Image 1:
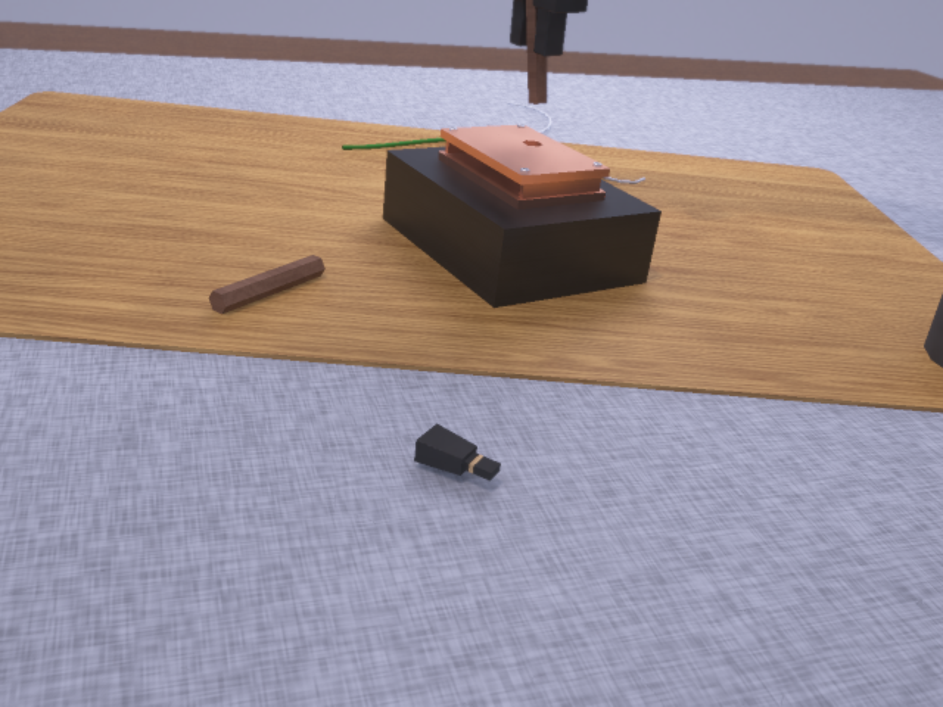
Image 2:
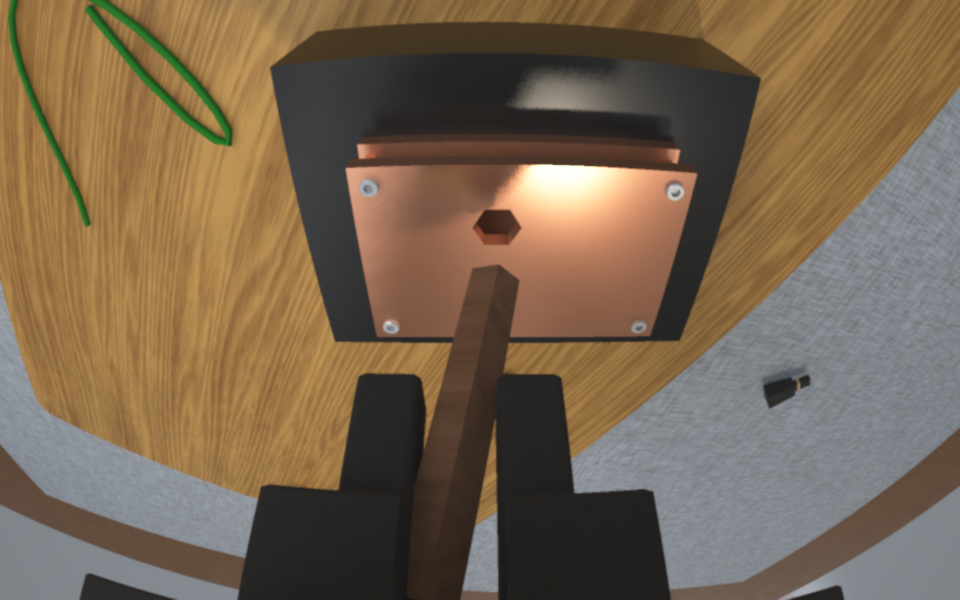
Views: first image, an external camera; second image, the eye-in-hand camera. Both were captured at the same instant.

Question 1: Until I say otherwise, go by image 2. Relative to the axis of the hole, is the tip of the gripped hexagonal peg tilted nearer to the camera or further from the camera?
nearer
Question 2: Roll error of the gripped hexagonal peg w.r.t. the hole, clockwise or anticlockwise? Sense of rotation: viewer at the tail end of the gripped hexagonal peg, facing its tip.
anticlockwise
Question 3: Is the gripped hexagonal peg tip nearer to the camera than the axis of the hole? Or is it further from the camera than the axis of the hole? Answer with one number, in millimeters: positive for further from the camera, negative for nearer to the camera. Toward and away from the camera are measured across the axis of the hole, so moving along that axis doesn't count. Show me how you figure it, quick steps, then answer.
Image 2: tip at (493, 283), hole at (497, 227)
Image 1: tip at (537, 102), hole at (532, 143)
Let g be the gap along the axis, d the offset away from image 2's camera, and s the offset to the right in image 2
s ≈ -1.4 mm
In image 2 it looks 12.7 mm out along the axis: 0.56 g + 0.83 d + 0.01 s = 12.7
In image 1 it looks 23.6 mm out along the axis: 0.97 g - 0.16 d - 0.2 s = 23.6
Solving: g = 23.9 mm, d = -0.8 mm
So: -0.8
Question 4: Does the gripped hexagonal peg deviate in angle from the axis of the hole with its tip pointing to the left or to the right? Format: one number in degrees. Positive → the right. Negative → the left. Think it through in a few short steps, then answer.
Tip at (493, 283)
50 mm back along its center line: (447, 488)
If it were straight, that would be at (498, 483)
The difference has a component of 51.9 px to the left
At about 6.0 px/mm, that's 51.9 / 6.0 = 8.6 mm
Its tail end leans asin(8.6 / 50) = 10° that way, so its tip points to the right
So: 10
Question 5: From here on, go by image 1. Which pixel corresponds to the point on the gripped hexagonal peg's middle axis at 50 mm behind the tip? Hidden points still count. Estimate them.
(536, 13)
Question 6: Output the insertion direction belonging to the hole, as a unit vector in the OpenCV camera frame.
[-0.11, 0.87, 0.47]
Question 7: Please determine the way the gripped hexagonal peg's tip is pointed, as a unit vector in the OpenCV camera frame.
[0.04, 0.92, 0.38]
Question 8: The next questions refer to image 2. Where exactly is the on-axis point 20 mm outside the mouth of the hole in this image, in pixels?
(499, 275)
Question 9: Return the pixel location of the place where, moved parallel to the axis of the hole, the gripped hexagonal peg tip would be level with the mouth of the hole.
(491, 225)
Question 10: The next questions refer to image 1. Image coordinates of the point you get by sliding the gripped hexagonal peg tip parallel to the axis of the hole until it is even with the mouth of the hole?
(532, 142)
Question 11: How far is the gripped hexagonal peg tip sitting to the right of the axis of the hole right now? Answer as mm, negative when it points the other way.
-0.2
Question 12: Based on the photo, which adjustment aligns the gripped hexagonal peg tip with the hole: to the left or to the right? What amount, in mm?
right, 0.2 mm
